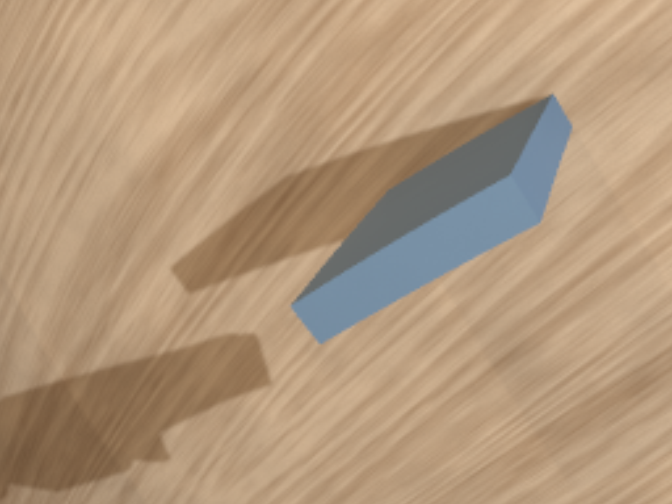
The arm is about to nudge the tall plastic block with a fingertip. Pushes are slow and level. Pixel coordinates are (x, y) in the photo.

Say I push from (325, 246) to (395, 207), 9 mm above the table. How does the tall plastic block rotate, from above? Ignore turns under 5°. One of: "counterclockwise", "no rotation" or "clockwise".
no rotation
